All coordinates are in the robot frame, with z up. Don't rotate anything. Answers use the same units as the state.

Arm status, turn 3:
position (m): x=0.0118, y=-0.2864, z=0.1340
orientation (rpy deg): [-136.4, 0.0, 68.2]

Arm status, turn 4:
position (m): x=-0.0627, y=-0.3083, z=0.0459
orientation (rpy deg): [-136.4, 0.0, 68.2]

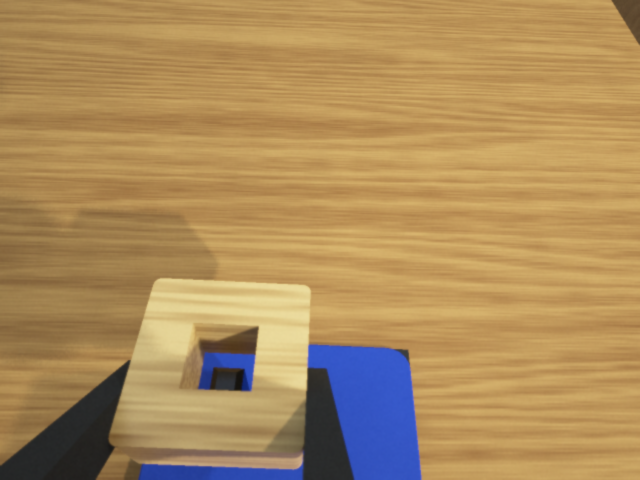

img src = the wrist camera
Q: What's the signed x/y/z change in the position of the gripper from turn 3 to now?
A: x=-0.0745, y=-0.0219, z=-0.0881
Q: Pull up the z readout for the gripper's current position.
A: 0.0459 m
